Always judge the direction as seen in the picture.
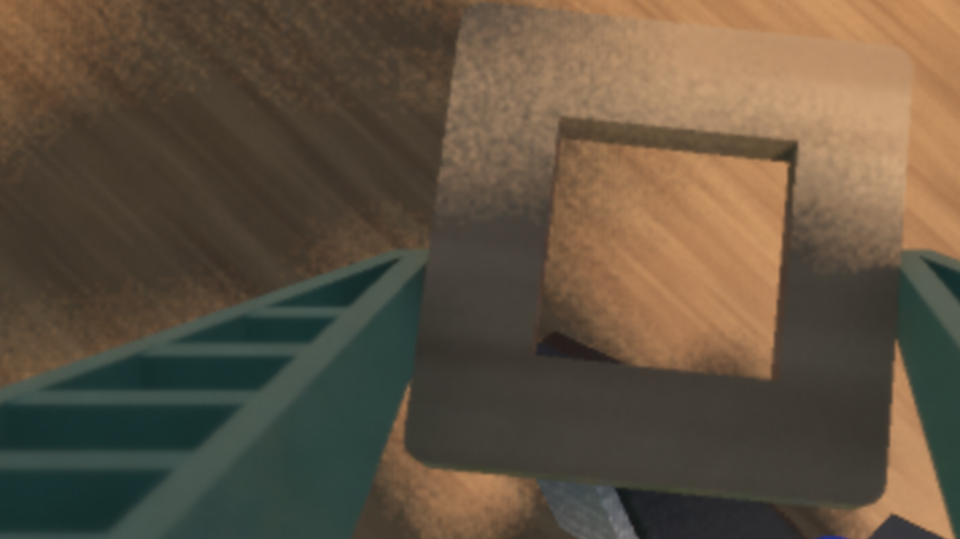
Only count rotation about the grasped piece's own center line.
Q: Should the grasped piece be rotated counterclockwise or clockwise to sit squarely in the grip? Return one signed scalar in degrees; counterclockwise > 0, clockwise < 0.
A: 5
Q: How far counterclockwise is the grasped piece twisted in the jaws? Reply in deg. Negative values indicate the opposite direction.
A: -5
